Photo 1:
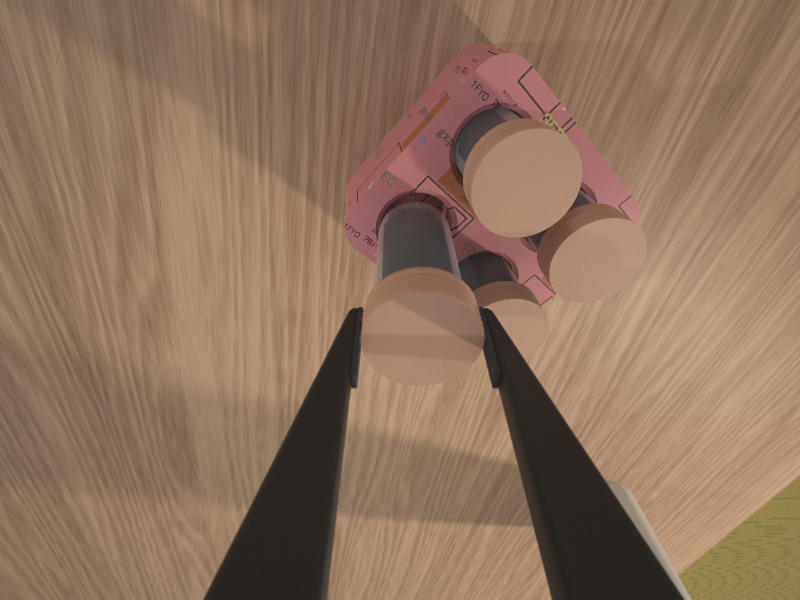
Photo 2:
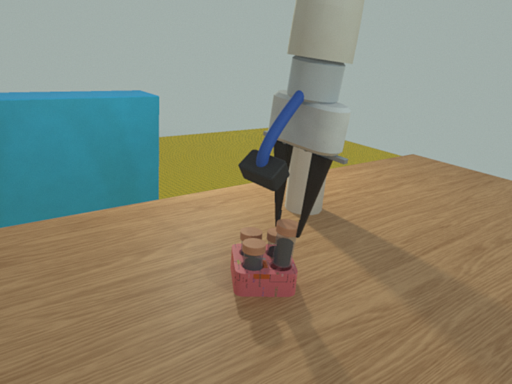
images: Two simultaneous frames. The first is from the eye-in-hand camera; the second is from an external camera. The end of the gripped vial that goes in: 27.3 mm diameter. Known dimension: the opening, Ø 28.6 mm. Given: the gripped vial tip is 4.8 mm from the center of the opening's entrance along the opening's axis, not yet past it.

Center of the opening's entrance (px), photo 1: (416, 229)
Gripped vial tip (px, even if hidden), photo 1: (414, 234)
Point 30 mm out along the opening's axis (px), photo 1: (427, 268)
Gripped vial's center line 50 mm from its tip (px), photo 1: (420, 314)
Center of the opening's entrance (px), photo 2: (280, 265)
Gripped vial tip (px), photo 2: (281, 263)
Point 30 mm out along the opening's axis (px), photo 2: (282, 246)
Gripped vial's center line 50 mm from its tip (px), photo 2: (287, 231)
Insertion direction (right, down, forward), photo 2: [-0.07, 0.94, 0.33]
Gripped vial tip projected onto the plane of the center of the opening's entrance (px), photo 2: (281, 266)
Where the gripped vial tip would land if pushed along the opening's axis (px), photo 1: (412, 228)
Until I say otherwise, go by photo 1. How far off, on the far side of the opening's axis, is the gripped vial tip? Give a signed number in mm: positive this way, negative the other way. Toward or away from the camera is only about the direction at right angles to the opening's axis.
-1
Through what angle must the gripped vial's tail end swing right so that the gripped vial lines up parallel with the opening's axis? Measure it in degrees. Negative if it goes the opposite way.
5
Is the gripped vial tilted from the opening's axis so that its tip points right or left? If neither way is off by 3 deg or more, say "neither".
Right
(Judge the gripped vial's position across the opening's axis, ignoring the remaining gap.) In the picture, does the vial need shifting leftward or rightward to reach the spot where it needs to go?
It needs shifting rightward.
